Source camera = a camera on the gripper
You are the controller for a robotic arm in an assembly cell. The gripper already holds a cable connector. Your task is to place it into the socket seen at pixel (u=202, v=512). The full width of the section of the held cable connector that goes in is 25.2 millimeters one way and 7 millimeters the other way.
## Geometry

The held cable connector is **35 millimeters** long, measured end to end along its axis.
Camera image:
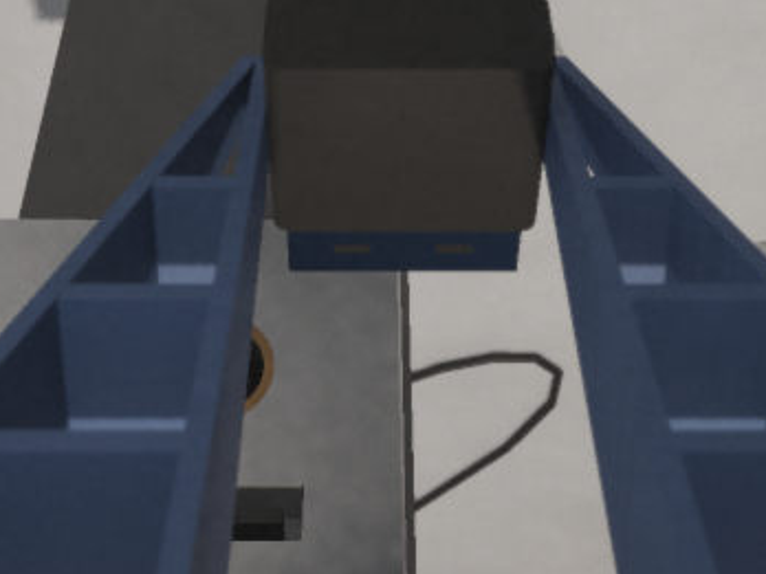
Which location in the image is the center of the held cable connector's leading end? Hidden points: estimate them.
(402, 246)

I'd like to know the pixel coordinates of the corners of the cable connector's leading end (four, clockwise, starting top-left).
(291, 220), (511, 220), (516, 273), (289, 273)

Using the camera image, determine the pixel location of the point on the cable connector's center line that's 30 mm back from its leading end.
(407, 65)

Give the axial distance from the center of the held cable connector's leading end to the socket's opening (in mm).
43.0 mm

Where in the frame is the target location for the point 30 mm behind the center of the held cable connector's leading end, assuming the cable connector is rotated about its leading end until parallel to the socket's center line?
(407, 65)

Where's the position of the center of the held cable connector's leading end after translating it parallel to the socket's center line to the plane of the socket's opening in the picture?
(397, 440)

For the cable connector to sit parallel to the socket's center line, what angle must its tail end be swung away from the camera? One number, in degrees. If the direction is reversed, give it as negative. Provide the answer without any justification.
0

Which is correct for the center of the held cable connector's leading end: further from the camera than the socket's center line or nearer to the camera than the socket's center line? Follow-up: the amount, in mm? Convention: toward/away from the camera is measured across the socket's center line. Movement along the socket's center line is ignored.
further, 7.1 mm

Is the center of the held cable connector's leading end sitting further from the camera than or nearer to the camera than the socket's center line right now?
further
